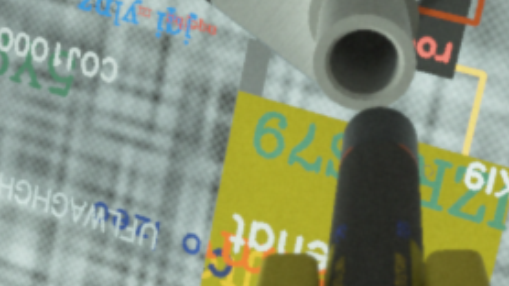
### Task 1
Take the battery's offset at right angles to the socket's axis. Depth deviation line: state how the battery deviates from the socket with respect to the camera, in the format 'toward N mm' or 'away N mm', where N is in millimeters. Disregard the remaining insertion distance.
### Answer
away 4.9 mm
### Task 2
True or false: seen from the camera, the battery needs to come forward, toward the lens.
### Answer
True
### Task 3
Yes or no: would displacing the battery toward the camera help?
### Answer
Yes
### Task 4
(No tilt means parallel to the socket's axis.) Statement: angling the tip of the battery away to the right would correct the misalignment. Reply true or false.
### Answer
false
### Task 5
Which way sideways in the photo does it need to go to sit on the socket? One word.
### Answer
left
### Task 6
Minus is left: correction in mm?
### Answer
-1.9 mm
